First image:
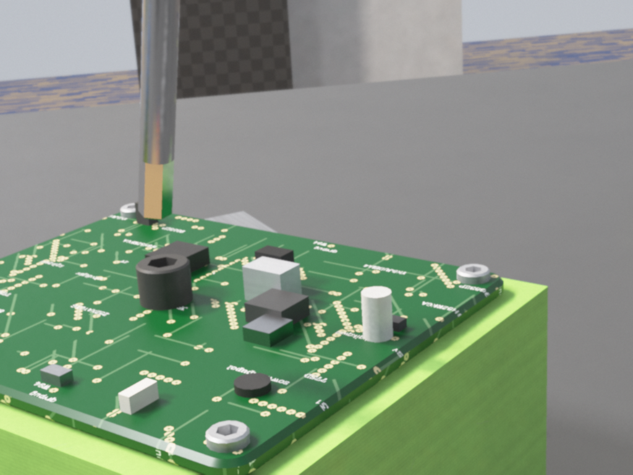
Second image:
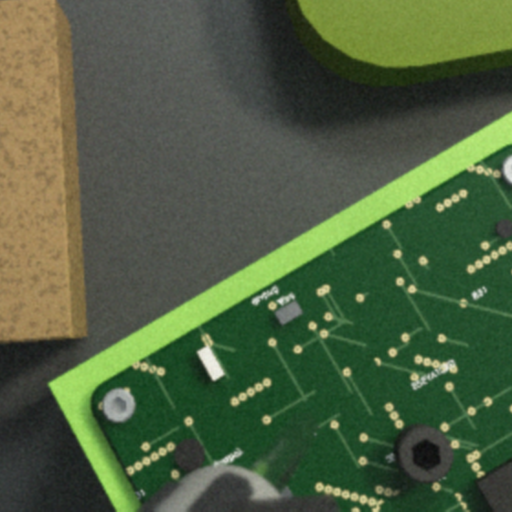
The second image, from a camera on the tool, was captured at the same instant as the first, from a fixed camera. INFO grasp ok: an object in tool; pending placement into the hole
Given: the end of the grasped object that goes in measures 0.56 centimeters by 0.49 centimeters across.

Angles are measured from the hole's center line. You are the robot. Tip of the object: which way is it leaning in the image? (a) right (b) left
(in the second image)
a

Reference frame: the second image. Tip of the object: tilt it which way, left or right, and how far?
10° to the left

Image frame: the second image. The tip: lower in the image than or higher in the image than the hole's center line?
higher

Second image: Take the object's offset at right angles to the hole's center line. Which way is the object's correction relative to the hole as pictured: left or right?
Right

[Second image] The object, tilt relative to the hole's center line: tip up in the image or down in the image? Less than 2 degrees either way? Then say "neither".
up

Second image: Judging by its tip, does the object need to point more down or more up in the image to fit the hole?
down
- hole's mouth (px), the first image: (162, 262)
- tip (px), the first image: (155, 213)
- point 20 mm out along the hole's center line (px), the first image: (151, 160)
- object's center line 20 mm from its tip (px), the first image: (158, 98)
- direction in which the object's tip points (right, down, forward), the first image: [-0.09, 0.89, 0.45]
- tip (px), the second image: (304, 426)
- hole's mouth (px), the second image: (426, 455)
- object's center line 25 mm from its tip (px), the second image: (285, 453)
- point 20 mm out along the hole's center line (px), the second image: (444, 467)
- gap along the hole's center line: 17 mm
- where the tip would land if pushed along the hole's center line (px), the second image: (298, 418)
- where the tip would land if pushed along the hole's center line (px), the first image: (165, 310)

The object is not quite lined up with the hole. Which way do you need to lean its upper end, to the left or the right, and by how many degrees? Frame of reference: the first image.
To the left, 7°
